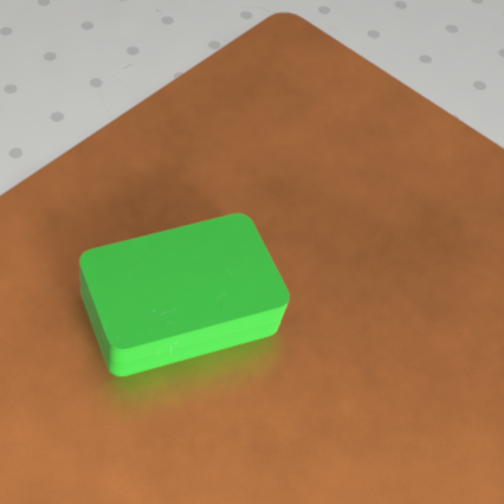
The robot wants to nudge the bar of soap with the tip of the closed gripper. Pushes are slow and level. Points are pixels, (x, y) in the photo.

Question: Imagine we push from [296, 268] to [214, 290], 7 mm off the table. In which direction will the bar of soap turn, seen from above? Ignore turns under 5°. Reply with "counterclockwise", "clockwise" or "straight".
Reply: straight
